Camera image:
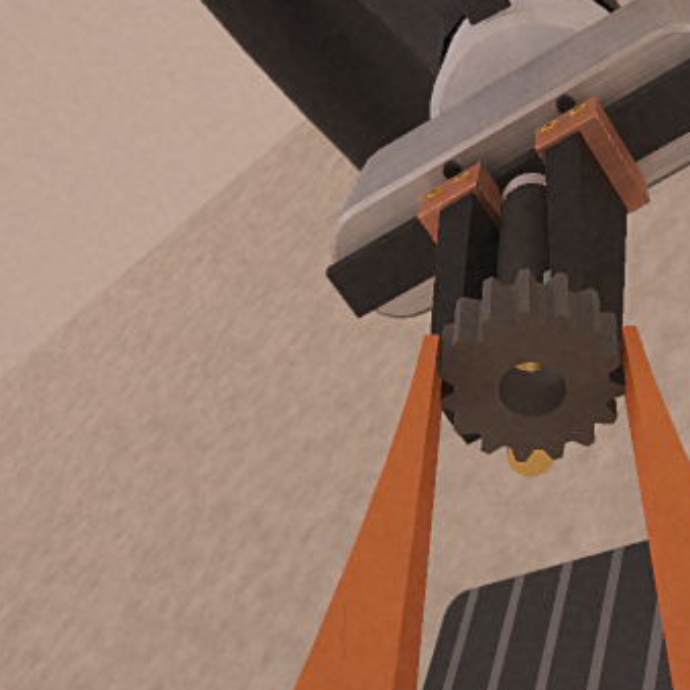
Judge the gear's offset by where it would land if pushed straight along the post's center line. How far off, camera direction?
21 mm too close to the camera.

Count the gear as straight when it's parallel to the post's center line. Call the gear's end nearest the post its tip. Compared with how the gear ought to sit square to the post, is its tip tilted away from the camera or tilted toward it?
Toward it

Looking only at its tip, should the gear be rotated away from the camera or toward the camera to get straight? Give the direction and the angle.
Away from the camera, 9.4°
